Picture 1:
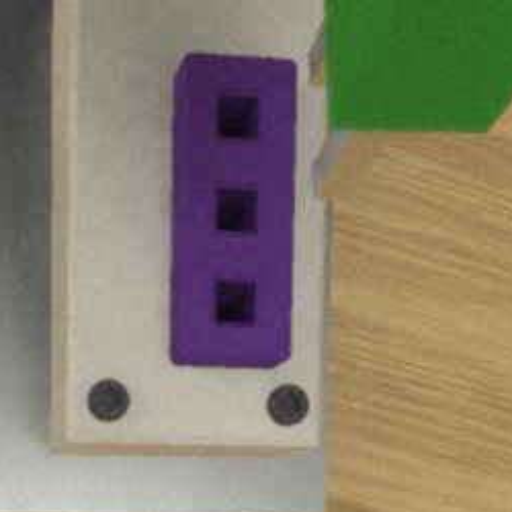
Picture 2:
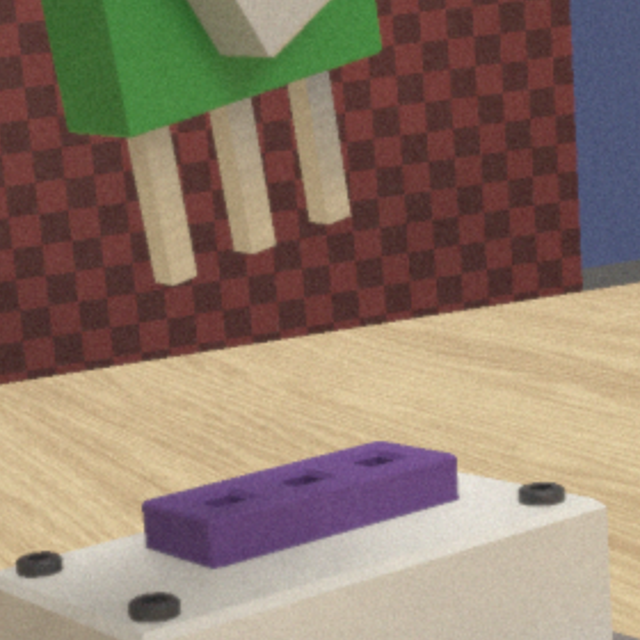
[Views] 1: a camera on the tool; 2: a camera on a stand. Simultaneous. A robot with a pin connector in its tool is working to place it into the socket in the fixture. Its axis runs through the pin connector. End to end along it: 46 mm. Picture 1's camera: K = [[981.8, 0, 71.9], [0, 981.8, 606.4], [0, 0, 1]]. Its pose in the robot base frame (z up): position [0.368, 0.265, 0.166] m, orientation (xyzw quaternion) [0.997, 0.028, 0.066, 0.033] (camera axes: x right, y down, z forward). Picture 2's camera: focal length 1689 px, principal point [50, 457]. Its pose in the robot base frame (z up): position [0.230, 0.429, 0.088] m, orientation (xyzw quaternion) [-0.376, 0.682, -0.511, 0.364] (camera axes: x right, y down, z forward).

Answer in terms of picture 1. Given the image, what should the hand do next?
Tilt the pin connector's rear end 4.6 degrees to the right and 9.6 degrees toward the bottom of the picture, pivoting on its tip. Move the pin connector 4.1 mm toward the bottom of the picture. Then slide it straight in.
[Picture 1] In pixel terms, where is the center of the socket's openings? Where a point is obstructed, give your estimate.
[239, 208]
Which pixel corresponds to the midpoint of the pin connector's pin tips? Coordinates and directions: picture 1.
[326, 70]
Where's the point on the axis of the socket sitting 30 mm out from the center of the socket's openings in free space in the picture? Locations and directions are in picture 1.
[326, 111]
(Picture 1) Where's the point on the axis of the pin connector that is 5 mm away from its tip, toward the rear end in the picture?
[341, 37]
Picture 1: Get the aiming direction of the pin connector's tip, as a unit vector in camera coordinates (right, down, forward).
[-0.05, 0.10, 0.99]
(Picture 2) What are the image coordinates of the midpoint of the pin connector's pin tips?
[255, 247]
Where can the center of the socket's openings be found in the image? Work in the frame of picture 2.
[300, 477]
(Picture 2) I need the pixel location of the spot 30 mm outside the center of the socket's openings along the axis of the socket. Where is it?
[281, 241]
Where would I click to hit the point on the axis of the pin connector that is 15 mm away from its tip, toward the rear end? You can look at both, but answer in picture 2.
[233, 127]
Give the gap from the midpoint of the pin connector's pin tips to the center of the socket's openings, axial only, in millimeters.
29.8 mm
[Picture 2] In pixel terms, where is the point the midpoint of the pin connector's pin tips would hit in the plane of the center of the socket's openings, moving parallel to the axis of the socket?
[275, 484]
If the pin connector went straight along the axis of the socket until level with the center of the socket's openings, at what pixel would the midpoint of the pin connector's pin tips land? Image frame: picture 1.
[239, 176]
